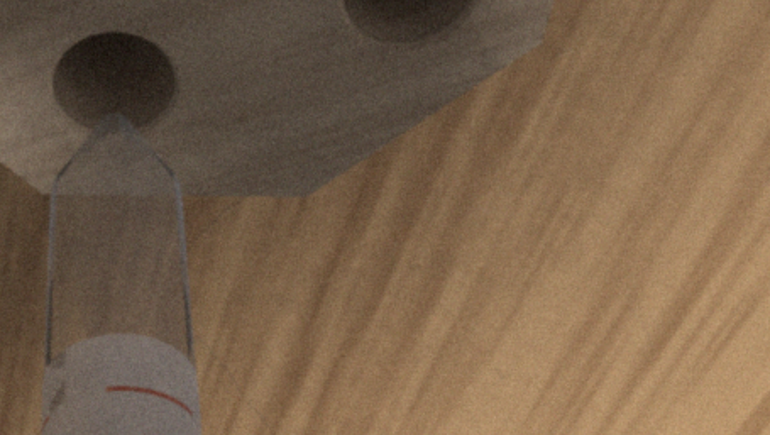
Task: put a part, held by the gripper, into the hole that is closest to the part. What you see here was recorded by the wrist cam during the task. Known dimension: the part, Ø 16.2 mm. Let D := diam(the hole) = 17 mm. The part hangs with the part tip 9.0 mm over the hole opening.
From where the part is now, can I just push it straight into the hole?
Yes. It's lined up and straight, so push it straight in.
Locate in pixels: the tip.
(114, 125)
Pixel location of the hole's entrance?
(113, 86)
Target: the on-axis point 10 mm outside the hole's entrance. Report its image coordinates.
(114, 131)
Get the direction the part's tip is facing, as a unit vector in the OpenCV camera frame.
[0.00, -0.67, 0.74]
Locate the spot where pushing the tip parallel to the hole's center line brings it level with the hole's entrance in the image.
(113, 85)
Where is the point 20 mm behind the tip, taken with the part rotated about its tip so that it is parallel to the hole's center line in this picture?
(116, 227)
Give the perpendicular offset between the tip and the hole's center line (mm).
0
